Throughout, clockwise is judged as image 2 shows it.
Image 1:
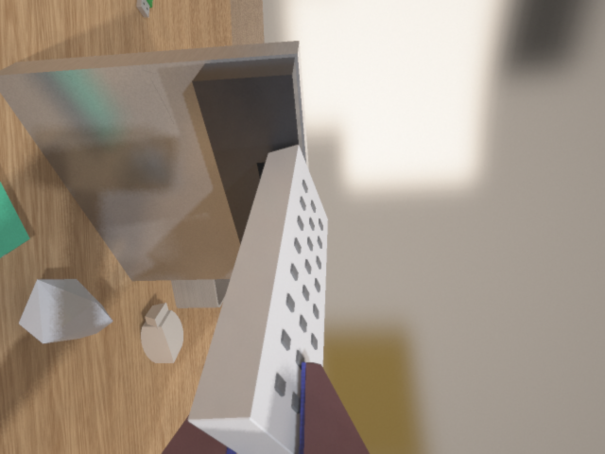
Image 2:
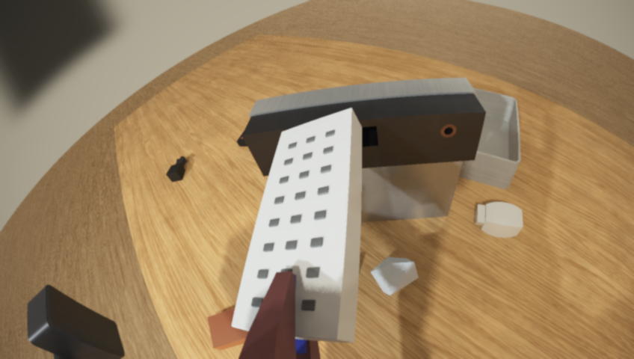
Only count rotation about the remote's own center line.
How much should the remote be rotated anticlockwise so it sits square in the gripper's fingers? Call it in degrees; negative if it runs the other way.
-15

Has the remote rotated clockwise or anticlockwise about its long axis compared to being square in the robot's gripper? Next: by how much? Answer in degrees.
15° anticlockwise
